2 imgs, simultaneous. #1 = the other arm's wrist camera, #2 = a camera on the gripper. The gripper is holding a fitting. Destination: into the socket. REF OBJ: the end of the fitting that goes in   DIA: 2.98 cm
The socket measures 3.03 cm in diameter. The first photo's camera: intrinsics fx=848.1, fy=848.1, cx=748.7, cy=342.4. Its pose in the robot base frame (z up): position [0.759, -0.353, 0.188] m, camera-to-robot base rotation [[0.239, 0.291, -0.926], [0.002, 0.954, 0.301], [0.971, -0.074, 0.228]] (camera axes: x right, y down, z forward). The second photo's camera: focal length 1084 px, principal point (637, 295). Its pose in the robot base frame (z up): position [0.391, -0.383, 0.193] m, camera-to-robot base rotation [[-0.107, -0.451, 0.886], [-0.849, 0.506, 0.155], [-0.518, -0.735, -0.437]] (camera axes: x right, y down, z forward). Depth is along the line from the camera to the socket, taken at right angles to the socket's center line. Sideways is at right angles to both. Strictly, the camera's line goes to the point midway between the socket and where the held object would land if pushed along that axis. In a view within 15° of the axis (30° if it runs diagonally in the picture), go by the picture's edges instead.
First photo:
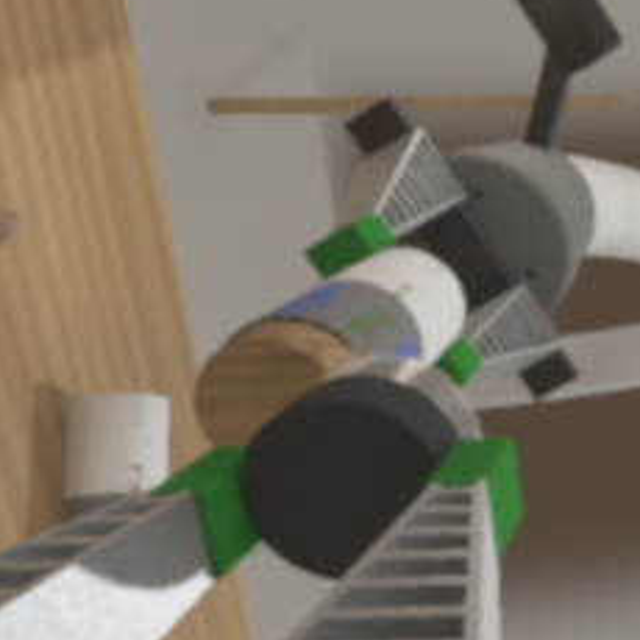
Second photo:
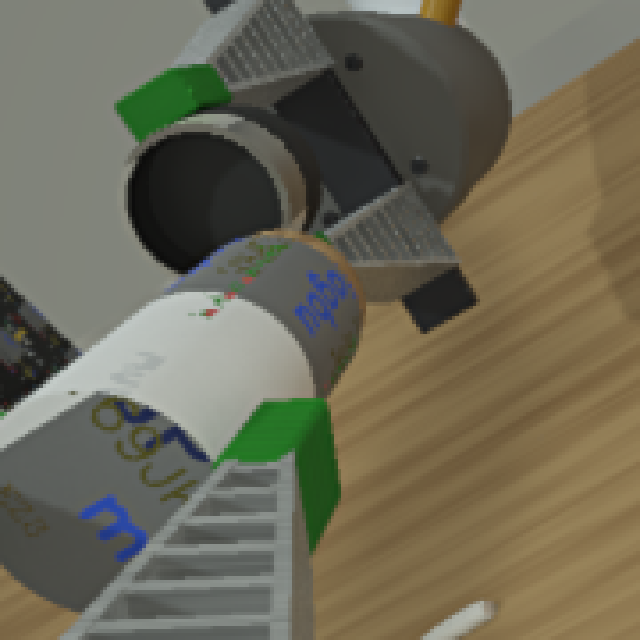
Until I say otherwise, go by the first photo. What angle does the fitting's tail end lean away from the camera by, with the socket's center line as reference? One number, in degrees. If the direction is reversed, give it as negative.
0.0
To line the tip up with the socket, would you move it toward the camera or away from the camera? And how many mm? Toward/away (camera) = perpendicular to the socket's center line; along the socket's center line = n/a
Toward, 14.8 mm
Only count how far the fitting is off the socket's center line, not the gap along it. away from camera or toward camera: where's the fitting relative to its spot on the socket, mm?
away from camera, 14.8 mm
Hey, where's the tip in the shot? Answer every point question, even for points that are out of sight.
(270, 410)
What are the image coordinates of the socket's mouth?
(392, 436)
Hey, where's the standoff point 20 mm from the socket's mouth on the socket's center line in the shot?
(424, 399)
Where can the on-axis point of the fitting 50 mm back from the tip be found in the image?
(365, 336)
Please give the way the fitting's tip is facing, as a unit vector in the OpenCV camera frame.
[0.06, 0.29, -0.95]
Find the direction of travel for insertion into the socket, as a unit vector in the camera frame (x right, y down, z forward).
[0.06, 0.29, -0.95]
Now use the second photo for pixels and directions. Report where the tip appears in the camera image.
(291, 300)
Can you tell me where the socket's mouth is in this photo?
(204, 208)
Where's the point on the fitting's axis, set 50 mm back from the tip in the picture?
(196, 404)
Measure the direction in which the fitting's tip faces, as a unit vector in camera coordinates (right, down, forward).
[-0.01, -0.32, 0.95]
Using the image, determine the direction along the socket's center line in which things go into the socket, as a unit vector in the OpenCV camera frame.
[-0.01, -0.32, 0.95]
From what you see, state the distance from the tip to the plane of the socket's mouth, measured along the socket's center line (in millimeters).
3.9 mm
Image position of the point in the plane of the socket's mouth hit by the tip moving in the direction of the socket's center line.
(297, 294)
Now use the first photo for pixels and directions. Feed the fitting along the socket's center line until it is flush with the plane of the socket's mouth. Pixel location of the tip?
(261, 417)
